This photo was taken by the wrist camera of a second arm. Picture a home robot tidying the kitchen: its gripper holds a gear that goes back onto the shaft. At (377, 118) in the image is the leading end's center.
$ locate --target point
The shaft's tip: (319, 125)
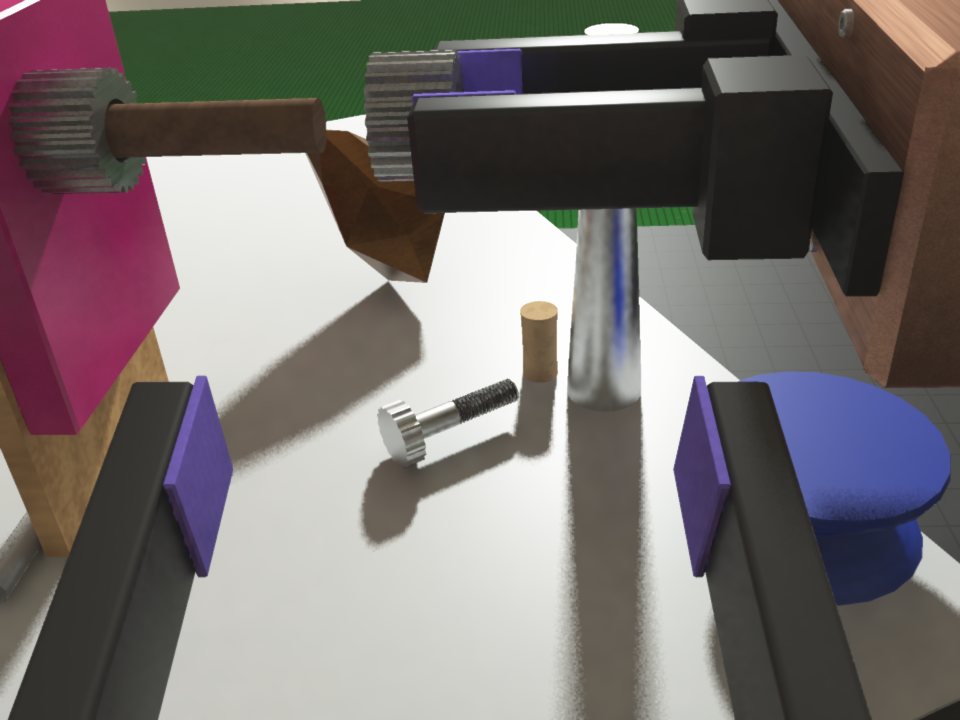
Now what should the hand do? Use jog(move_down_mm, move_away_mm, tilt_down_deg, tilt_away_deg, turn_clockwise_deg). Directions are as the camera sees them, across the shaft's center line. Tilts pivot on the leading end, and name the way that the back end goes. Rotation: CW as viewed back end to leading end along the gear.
jog(1.2, 0.0, 0, 0, 0)
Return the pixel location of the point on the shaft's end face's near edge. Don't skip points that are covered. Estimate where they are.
(313, 125)
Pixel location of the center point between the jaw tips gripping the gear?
(425, 122)
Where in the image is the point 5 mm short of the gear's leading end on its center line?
(399, 117)
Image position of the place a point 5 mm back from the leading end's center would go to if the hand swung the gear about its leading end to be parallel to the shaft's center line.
(399, 117)
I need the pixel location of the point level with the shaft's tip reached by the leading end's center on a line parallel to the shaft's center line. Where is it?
(319, 119)
